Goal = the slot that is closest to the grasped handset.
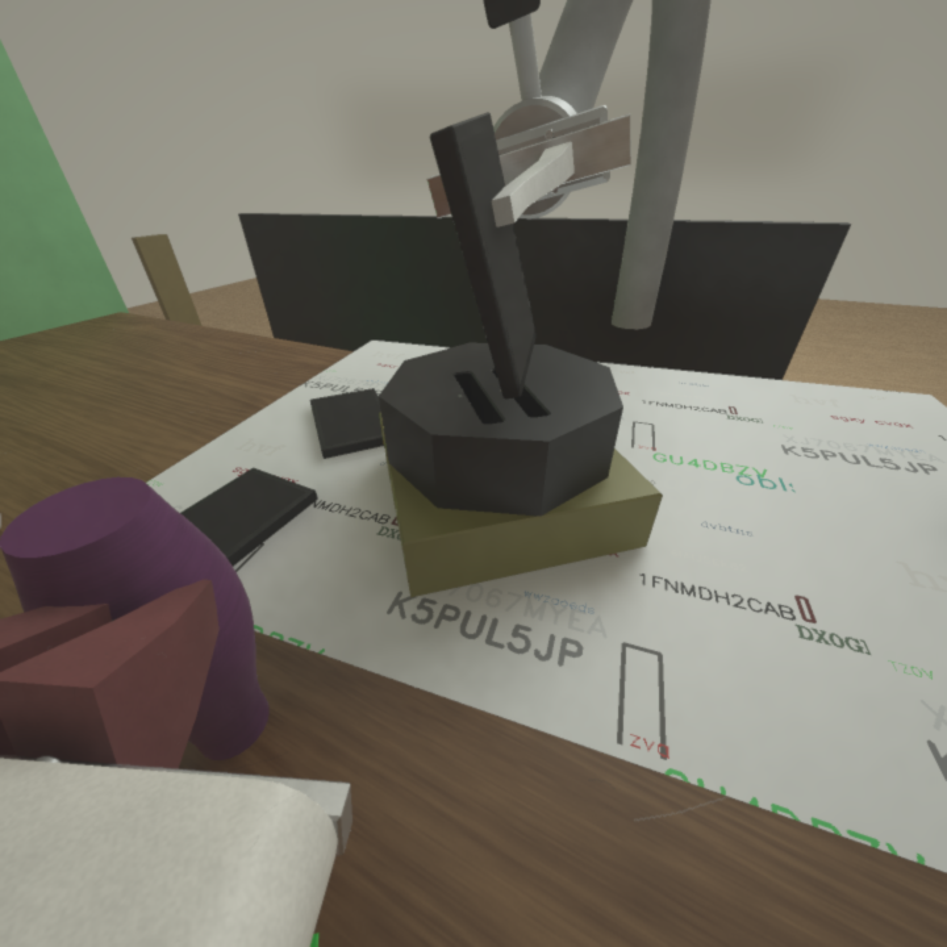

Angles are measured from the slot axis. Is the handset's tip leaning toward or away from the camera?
It's leaning away from the camera.
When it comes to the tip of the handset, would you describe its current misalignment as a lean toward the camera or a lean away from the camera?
Away
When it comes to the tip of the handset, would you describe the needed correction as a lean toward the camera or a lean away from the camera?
Toward
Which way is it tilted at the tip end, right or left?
right
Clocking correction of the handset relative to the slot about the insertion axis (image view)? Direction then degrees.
CCW 29 deg
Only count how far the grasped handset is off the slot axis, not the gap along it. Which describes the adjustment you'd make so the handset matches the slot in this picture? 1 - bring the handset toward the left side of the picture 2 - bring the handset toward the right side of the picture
1
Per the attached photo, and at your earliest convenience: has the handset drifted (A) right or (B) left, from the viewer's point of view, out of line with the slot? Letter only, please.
A
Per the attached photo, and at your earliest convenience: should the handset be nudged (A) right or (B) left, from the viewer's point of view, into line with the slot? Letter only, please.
B
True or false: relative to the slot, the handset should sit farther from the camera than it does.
True
